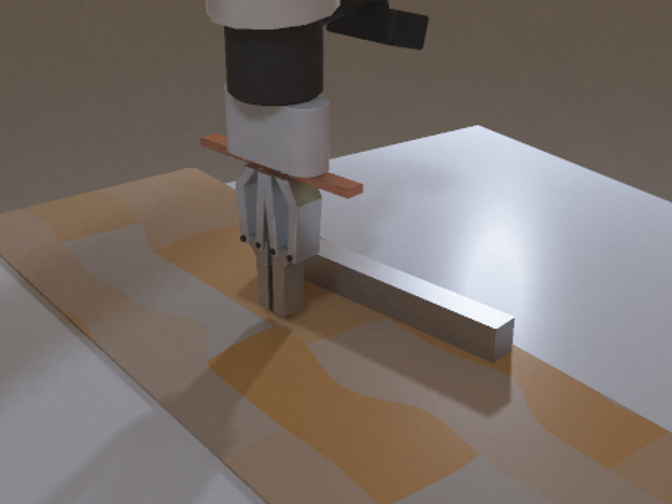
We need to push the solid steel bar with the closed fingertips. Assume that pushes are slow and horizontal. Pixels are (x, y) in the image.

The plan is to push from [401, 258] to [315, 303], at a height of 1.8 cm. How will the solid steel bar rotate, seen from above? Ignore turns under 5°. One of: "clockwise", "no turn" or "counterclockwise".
counterclockwise
